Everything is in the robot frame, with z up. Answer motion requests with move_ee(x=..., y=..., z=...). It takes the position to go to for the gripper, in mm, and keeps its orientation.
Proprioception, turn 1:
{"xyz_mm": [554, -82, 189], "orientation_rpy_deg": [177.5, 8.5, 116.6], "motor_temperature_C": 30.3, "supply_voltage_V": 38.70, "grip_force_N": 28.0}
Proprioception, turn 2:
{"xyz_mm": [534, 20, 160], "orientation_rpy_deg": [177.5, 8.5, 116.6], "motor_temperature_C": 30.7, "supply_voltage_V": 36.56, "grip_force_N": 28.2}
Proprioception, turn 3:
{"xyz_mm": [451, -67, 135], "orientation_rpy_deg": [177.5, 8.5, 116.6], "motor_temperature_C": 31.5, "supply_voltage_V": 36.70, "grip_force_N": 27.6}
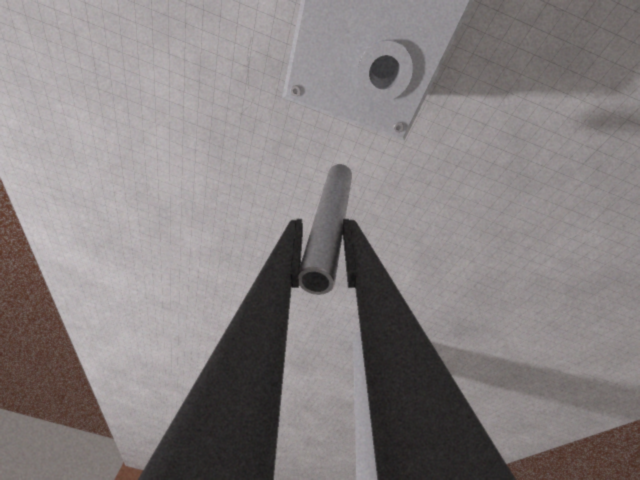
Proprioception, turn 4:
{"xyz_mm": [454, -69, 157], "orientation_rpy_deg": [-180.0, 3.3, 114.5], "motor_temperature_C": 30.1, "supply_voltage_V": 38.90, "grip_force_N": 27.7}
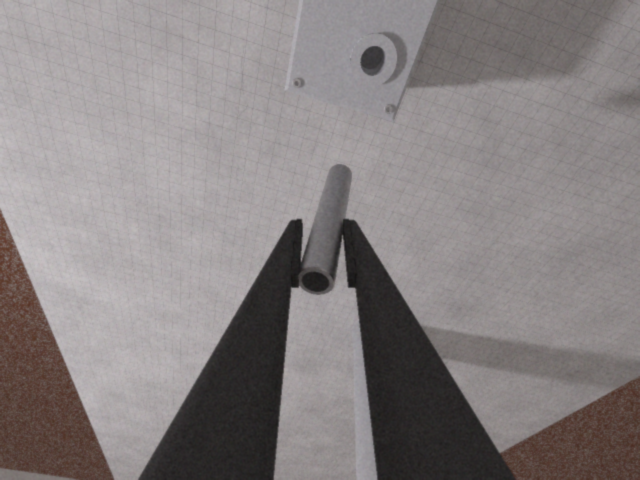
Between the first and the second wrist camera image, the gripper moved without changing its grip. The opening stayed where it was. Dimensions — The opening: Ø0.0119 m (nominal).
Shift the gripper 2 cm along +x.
move_ee(x=474, y=-69, z=157)

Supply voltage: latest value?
38.90 V
